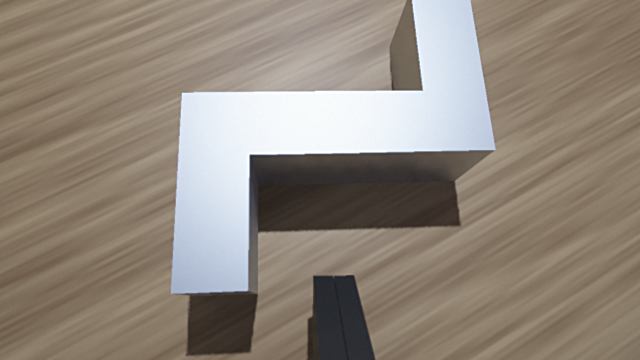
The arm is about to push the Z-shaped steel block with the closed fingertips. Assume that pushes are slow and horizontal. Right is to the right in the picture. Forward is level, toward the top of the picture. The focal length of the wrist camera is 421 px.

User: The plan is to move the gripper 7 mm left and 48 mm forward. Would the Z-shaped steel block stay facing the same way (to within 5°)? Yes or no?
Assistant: No

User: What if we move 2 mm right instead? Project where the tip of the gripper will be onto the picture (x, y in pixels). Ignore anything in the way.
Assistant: [340, 302]
